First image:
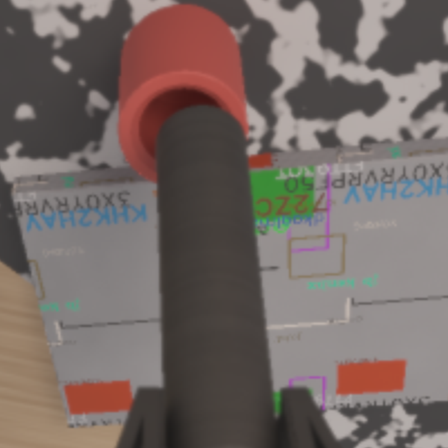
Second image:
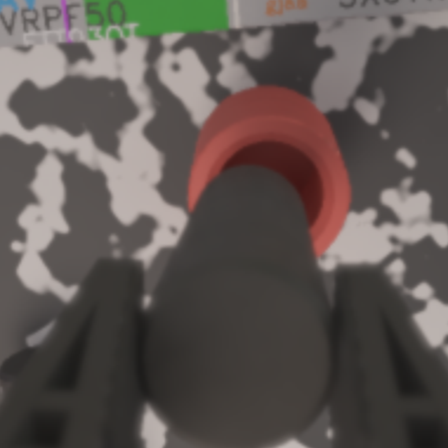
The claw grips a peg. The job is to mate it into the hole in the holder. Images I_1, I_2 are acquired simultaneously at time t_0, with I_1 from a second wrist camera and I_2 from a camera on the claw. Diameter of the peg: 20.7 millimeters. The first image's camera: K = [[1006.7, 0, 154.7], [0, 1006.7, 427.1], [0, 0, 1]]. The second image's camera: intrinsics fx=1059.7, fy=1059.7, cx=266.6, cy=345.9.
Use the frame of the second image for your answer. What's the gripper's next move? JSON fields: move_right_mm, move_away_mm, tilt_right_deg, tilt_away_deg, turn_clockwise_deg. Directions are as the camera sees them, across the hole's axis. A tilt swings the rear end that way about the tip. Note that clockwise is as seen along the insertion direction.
{"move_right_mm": 4.0, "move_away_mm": -2.3, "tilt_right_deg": 1, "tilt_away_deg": 8, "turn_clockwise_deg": 0}
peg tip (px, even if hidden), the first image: (200,140)
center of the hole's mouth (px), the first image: (183,133)
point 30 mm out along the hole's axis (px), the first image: (185,207)
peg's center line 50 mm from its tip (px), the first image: (211,302)
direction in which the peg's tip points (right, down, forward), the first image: [-0.02, -0.81, 0.58]
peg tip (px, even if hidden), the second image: (249,221)
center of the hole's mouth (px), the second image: (269,197)
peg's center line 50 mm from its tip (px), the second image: (244,275)
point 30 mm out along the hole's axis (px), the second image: (273,245)
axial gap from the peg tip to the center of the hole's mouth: 7.4 mm
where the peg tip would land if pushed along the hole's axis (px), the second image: (249,210)
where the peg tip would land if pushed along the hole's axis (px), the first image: (199,123)
